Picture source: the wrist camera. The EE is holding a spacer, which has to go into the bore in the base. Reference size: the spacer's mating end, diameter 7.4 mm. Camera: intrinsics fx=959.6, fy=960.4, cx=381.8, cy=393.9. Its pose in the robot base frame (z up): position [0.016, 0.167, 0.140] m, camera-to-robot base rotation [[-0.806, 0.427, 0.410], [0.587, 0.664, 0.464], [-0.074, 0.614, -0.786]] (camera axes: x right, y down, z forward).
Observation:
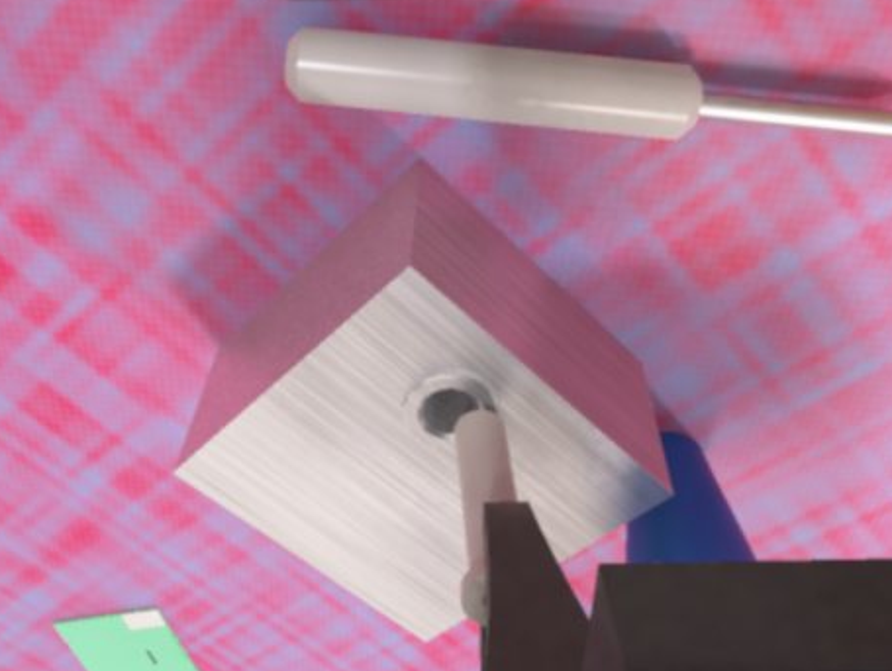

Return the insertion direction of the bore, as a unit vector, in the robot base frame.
[0.00, 0.00, -1.00]
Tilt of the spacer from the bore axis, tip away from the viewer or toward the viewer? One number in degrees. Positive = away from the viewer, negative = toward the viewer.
+2
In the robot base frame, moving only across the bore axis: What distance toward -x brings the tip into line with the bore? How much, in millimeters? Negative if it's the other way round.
-3.5
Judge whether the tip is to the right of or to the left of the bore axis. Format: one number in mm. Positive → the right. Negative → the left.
+4.2
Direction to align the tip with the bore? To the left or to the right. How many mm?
Left, 4.2 mm
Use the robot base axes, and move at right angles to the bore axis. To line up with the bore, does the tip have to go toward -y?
Yes
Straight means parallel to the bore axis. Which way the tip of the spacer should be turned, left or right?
It should be turned to the right.
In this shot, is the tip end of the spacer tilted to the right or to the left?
It's tilted to the left.
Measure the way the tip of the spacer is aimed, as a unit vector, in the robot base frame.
[0.09, -0.01, -1.00]
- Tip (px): (479, 430)
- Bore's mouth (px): (451, 414)
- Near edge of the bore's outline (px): (451, 391)
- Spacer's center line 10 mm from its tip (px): (485, 475)
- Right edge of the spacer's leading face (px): (505, 429)
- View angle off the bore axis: 39°
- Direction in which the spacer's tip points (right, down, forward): [0.00, -0.58, 0.82]
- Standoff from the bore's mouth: 3.5 mm
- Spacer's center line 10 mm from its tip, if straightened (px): (480, 477)
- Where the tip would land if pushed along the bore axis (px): (479, 415)
